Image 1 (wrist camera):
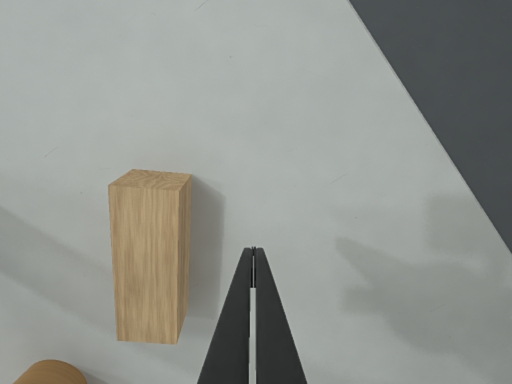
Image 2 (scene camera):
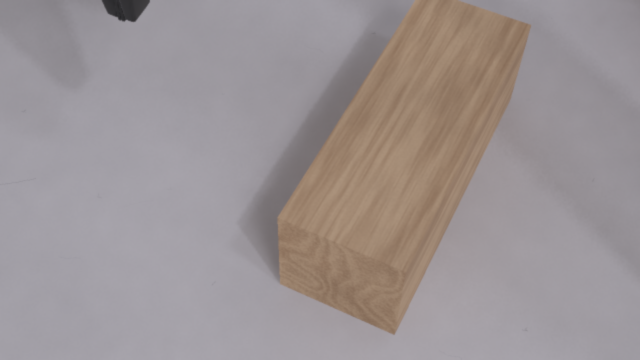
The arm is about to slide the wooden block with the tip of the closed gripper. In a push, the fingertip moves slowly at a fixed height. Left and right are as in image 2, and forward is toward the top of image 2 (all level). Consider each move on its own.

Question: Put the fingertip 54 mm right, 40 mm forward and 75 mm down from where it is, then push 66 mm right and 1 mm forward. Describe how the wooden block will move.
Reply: It slides, and turns clockwise by about 35° (seen from above).

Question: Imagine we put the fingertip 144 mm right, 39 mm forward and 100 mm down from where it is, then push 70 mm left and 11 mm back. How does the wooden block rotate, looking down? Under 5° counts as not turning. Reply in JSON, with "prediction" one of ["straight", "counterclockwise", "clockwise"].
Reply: {"prediction": "counterclockwise"}

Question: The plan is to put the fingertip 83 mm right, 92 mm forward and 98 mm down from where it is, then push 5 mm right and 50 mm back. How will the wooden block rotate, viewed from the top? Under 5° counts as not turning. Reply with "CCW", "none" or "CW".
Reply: CW

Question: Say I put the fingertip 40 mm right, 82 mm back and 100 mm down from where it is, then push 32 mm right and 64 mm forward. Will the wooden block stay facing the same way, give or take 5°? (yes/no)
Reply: yes

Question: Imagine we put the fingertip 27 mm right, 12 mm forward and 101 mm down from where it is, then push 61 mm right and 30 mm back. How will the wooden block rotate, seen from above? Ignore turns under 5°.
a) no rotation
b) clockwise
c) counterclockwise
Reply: c

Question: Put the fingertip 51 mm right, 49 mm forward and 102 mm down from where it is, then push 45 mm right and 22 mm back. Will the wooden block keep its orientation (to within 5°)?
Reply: No

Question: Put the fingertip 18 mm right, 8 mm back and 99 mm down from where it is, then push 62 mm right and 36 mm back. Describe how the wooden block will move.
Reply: It slides, and turns counterclockwise by about 35° (seen from above).

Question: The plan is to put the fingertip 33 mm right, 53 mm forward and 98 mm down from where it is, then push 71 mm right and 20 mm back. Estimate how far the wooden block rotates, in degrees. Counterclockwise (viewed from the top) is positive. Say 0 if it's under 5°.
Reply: -29

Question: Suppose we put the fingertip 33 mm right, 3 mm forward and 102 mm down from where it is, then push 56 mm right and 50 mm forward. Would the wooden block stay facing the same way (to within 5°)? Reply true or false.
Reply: false

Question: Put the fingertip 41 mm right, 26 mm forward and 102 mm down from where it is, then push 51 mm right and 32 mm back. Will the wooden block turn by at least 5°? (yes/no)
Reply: yes

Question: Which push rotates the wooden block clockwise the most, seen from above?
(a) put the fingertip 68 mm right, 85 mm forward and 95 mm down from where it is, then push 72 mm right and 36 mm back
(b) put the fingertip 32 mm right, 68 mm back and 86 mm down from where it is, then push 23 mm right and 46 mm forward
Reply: (a)
